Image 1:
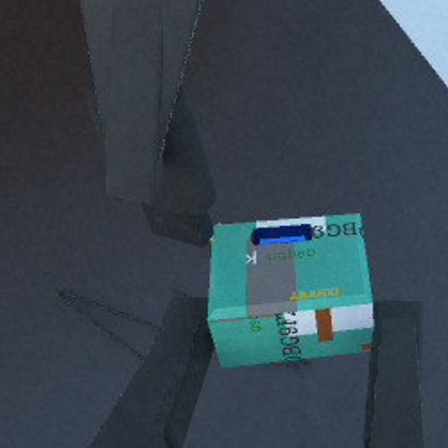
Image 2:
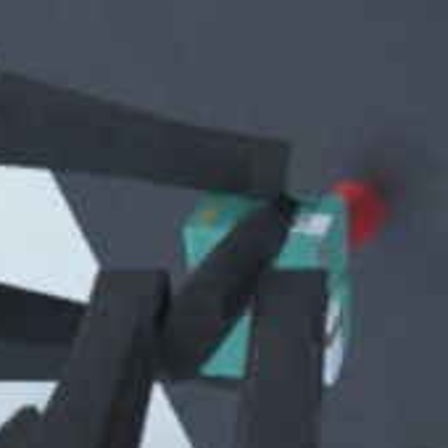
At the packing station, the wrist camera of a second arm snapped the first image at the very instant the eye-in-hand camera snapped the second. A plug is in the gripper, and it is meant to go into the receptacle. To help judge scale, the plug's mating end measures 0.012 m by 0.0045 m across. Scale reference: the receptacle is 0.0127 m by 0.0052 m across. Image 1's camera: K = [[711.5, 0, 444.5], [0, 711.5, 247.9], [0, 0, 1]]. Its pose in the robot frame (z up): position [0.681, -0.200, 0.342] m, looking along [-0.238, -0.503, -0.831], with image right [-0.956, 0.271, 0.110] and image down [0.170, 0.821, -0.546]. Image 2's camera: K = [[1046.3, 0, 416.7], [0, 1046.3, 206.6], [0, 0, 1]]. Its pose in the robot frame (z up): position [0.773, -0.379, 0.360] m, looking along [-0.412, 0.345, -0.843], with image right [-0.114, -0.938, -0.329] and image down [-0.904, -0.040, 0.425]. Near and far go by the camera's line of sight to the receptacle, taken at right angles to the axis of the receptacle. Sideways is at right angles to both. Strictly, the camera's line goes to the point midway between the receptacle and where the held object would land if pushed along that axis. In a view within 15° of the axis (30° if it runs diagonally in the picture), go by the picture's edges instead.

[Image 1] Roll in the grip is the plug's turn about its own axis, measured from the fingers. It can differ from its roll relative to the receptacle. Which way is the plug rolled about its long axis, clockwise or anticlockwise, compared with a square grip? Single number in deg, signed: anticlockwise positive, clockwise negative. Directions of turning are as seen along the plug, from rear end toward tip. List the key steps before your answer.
Across its tip, its midline runs from (157, 226) to (210, 241)
Square in the fingers, that would run from (153, 236) to (213, 231)
So it's rolled about 26° clockwise
Answer: -26

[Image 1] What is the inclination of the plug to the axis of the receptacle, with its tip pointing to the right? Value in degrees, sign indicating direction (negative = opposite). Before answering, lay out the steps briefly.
Tip at (183, 233)
10 mm back along its center line: (172, 200)
If it were straight, that would be at (173, 198)
The difference has a component of 1.2 px to the left
At about 5.36 px/mm, that's 1.2 / 5.36 = 0.2 mm
Its rear end leans asin(0.2 / 10) = 1° that way, so its tip points to the right
Answer: 1

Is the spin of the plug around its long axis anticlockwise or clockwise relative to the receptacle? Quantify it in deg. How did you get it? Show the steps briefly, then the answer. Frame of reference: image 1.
Across its tip, its midline runs from (157, 226) to (210, 241)
Matched to the receptacle, that would run from (153, 236) to (213, 230)
So it's rolled about 27° clockwise
Answer: Clockwise, 27 degrees

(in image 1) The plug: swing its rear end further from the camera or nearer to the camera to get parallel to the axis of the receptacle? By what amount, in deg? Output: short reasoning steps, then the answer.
If it were straight, the plug would be seen about 47° from end-on
It's seen about 43° from end-on
Its rear end leans 47 - 43 = 4° nearer to the camera, so its tip points further from the camera
Answer: Further, 4 degrees

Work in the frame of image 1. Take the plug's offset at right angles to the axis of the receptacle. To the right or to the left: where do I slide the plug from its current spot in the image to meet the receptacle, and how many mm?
To the right, 19.6 mm

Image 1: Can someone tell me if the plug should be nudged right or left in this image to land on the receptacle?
It should be nudged right.
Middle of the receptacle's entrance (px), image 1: (282, 234)
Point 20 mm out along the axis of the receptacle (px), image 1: (271, 163)
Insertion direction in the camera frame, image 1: [-0.06, 0.69, 0.72]
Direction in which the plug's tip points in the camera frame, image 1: [-0.06, 0.63, 0.77]
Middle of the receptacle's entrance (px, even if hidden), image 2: (295, 308)
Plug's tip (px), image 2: (278, 222)
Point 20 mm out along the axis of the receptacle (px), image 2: (265, 369)
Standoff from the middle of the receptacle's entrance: 3.7 mm
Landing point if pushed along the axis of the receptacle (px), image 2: (283, 213)
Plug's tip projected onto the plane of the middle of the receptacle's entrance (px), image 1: (187, 245)
